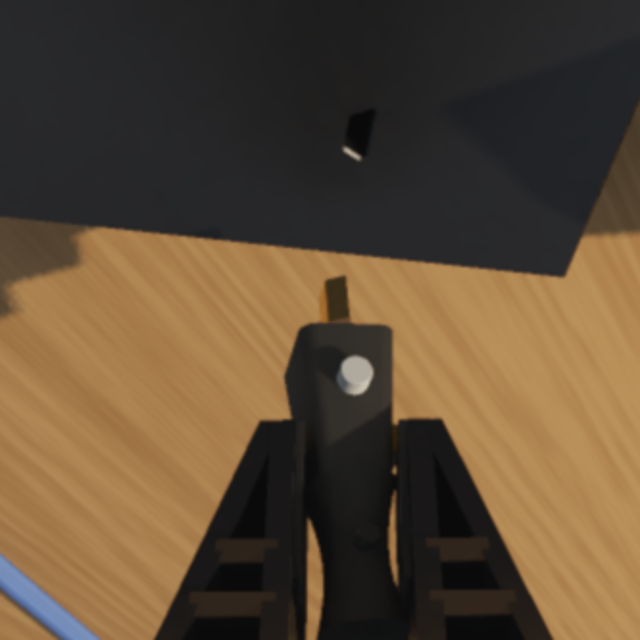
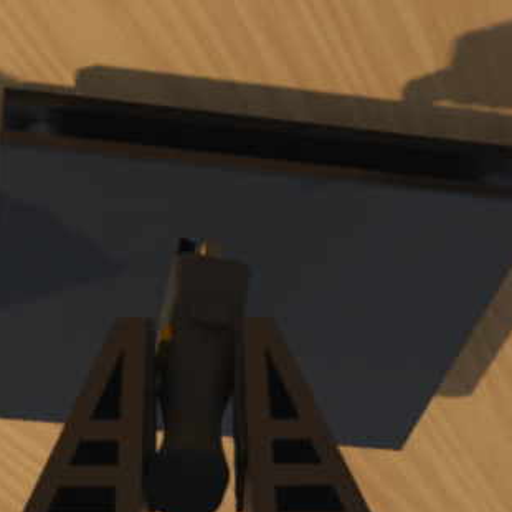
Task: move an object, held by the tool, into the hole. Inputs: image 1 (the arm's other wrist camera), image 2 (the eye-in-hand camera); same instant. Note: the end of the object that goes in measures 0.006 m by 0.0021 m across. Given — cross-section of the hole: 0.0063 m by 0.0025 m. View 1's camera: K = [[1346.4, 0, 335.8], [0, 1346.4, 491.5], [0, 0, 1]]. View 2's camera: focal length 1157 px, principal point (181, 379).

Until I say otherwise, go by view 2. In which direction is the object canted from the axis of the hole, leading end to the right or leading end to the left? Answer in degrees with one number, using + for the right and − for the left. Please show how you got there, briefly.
Leading end at (209, 256)
30 mm back along its center line: (192, 429)
If it were straight, that would be at (212, 460)
The difference has a component of 20.3 px to the left
At about 9.02 px/mm, that's 20.3 / 9.02 = 2.3 mm
Its back end leans asin(2.3 / 30) = 4° that way, so its leading end points to the right
So: 4
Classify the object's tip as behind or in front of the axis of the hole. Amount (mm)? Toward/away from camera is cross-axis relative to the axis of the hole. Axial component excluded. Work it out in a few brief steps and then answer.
View 2: leading end at (209, 256), hole at (186, 254)
View 1: leading end at (331, 289), hole at (358, 134)
Let g be the gap along the axis, d the offset away from view 2's camera, and s the offset to the right in view 2
s ≈ 3.0 mm
In view 2 it looks 0.2 mm out along the axis: 0.76 g + 0.65 d - 0.01 s = 0.2
In view 1 it looks 15.5 mm out along the axis: 0.65 g - 0.76 d - 0.01 s = 15.5
Solving: g = 10.3 mm, d = -11.7 mm
So: 11.7 mm in front
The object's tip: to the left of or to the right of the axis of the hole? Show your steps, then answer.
Leading end at (209, 256), hole at (186, 254)
Gap along the axis ≈ 10.3 mm
Pushed straight in, it lands at (207, 196)
Its miss has a component of 22.0 px to the right
Scale that way ≈ 7.33 px/mm
Offset = 22.0 / 7.33 = 3.0 mm
So: right
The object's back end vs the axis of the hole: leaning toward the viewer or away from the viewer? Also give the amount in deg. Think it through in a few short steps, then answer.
If it were straight, the object would be seen about 50° from end-on
It's seen about 39° from end-on
Its back end leans 50 - 39 = 11° toward the viewer, so its leading end points away from the viewer
So: 11 degrees toward
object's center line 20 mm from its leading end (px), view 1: (346, 464)
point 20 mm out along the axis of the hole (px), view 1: (360, 280)
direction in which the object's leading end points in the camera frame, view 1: [-0.08, -0.91, 0.40]
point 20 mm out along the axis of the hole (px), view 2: (186, 371)
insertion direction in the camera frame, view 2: [0.00, -0.83, 0.56]
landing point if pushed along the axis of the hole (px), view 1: (331, 219)
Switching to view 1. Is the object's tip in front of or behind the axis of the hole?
behind
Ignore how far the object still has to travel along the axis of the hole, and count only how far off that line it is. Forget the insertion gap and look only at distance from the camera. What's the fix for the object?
Move it toward the camera.
